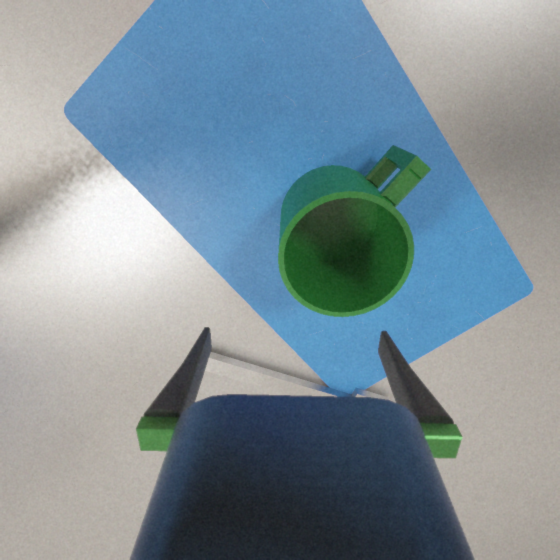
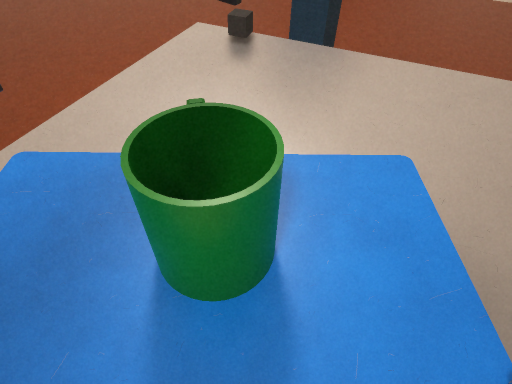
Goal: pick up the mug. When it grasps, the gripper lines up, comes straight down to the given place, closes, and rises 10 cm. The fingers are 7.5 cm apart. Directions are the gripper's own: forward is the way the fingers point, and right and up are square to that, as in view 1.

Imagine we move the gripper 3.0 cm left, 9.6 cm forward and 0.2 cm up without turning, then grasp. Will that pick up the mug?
Yes.
